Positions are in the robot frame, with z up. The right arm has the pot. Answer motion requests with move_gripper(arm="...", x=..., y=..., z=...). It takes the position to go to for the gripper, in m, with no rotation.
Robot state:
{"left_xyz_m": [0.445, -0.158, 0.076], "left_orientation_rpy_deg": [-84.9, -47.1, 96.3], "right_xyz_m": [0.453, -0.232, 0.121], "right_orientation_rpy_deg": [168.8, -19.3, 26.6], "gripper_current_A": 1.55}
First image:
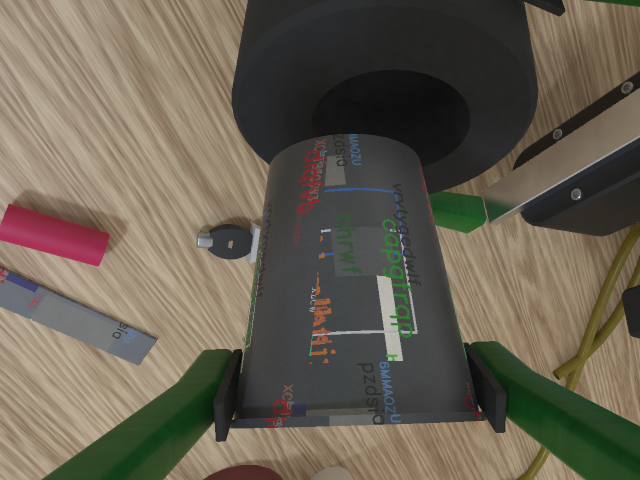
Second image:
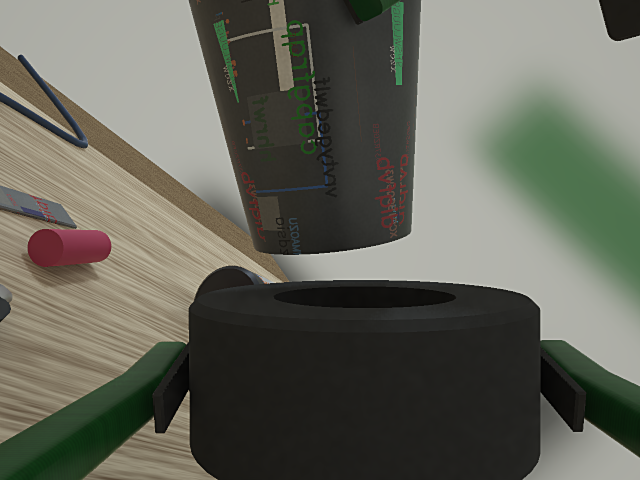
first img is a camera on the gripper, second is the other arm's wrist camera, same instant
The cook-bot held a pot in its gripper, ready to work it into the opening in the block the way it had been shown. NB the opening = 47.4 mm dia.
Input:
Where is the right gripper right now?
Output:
[0.453, -0.232, 0.121]
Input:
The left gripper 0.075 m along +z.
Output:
move_gripper(arm="left", x=0.445, y=-0.158, z=0.151)
